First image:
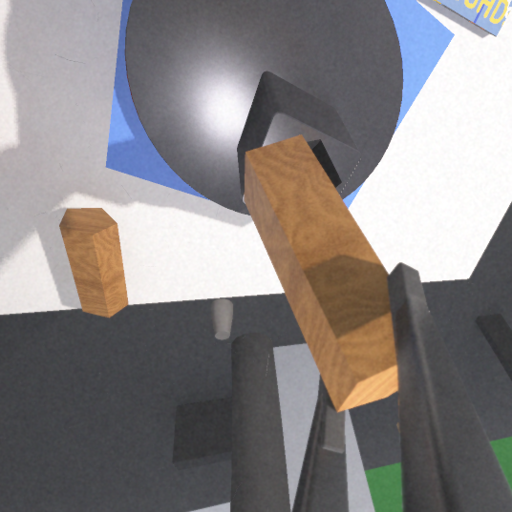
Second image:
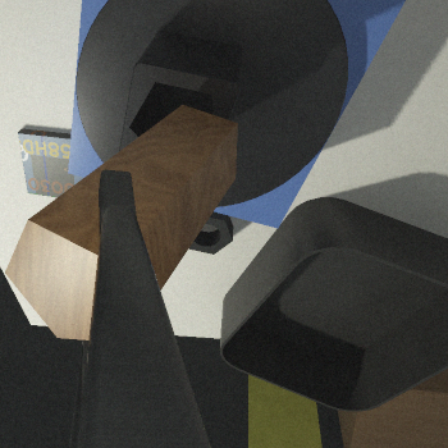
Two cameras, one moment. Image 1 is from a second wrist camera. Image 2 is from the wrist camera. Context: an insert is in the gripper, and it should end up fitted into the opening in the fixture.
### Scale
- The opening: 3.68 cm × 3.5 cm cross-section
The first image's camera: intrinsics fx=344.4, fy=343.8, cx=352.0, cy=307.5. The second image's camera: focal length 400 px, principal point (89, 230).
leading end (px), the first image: (281, 176)
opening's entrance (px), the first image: (301, 178)
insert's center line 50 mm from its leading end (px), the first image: (330, 266)
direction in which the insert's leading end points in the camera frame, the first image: [-0.43, -0.80, 0.43]
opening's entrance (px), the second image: (173, 124)
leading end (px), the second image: (197, 149)
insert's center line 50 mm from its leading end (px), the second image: (144, 204)
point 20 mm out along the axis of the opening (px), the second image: (166, 146)
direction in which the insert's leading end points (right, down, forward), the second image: [0.52, -0.49, 0.70]
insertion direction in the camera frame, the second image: [0.29, -0.62, 0.73]
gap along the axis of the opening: 0.0113 m
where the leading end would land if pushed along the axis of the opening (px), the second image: (200, 137)
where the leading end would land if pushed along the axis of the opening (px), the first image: (278, 162)
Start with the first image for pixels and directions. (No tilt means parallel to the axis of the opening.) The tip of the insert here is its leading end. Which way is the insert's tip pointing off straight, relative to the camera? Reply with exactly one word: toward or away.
toward
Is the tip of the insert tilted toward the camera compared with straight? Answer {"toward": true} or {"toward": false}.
{"toward": true}
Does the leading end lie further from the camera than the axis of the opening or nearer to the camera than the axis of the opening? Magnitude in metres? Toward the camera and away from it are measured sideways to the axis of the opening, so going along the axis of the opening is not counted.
nearer, 0.0096 m
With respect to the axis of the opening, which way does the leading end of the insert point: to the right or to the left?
left
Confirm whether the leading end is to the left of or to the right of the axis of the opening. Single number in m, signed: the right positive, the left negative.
-0.0077
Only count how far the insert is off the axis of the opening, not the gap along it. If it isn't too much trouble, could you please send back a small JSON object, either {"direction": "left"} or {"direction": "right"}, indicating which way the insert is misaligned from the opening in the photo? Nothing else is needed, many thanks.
{"direction": "left"}
